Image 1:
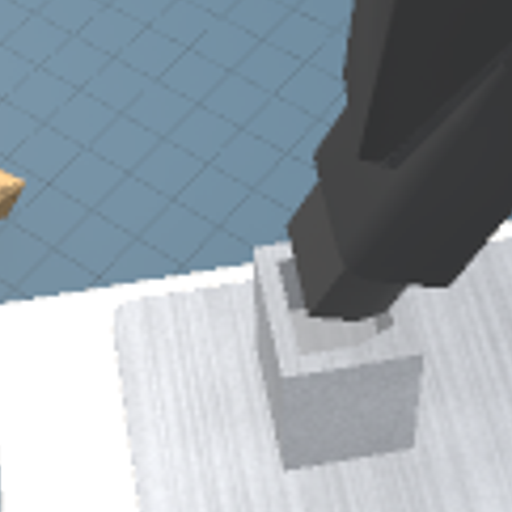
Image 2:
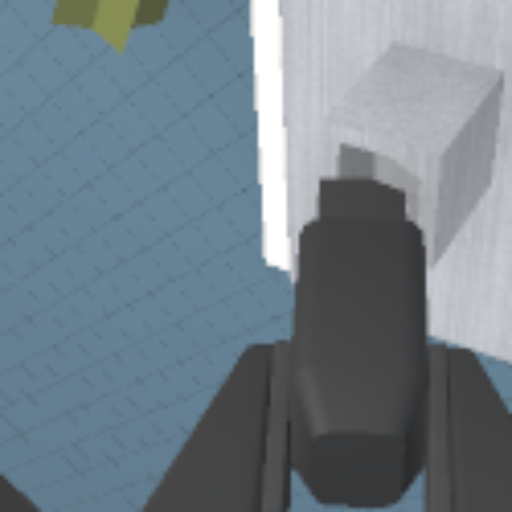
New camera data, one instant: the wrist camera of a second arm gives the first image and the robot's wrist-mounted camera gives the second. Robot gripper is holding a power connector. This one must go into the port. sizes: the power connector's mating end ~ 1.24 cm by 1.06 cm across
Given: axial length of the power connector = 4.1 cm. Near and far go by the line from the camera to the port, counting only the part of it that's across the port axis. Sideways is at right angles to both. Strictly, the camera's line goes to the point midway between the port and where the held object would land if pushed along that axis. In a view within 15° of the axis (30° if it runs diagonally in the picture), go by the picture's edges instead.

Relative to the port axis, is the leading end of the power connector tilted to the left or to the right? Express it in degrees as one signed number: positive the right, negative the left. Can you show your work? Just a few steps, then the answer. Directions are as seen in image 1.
Leading end at [337, 276]
30 mm back along its center line: [468, 103]
If it were straight, that would be at [344, 100]
The difference has a component of 125.8 px to the right
At about 10.09 px/mm, that's 125.8 / 10.09 = 12.5 mm
Its back end leans asin(12.5 / 30) = 25° that way, so its leading end points to the left
Answer: -25

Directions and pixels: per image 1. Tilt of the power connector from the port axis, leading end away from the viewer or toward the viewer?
toward

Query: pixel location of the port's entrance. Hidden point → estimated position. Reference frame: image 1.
[336, 299]

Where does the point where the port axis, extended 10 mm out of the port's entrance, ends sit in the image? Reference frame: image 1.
[338, 247]

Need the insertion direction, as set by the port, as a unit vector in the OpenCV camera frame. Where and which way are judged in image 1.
[0.01, 0.67, 0.74]

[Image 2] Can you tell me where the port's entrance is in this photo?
[378, 197]

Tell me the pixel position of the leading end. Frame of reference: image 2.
[362, 217]

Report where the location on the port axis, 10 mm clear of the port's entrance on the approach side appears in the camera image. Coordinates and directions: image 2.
[343, 241]

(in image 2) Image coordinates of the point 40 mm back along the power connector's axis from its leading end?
[357, 465]

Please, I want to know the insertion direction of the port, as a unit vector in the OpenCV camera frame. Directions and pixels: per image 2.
[0.43, -0.65, 0.63]

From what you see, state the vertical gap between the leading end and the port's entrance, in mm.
4.7 mm

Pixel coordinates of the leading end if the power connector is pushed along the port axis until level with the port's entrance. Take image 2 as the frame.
[378, 197]

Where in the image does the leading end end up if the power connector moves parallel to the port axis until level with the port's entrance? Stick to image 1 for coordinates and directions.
[336, 299]
